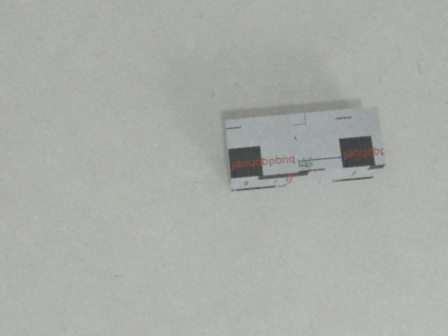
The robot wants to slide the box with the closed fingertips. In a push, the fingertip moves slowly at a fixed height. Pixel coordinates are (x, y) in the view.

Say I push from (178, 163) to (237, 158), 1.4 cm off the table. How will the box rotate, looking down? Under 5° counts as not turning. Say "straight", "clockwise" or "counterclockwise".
straight
